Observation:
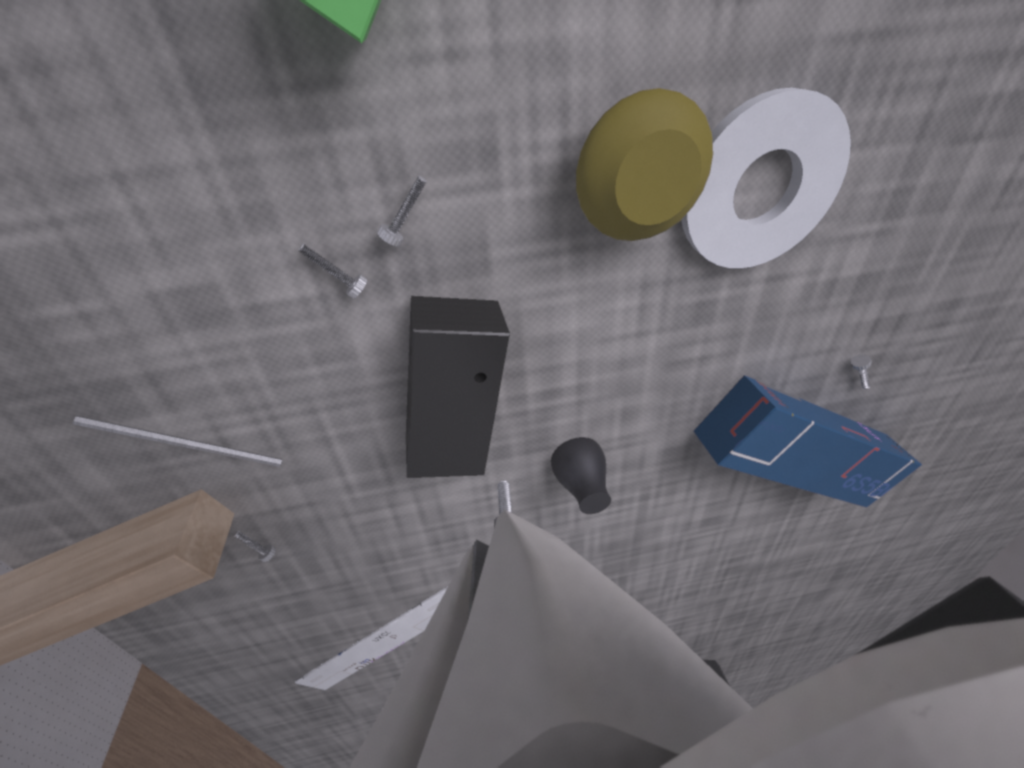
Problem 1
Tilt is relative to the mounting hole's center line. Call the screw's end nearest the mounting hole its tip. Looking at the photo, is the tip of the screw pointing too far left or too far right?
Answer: It's pointing too far right.

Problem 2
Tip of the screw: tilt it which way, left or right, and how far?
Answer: 7° to the left

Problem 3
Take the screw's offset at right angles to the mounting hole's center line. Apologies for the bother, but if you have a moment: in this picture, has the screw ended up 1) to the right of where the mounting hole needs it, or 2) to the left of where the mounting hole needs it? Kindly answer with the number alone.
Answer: 2

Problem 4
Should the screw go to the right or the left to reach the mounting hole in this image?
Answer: The right

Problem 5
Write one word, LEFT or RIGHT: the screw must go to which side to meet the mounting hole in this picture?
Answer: RIGHT
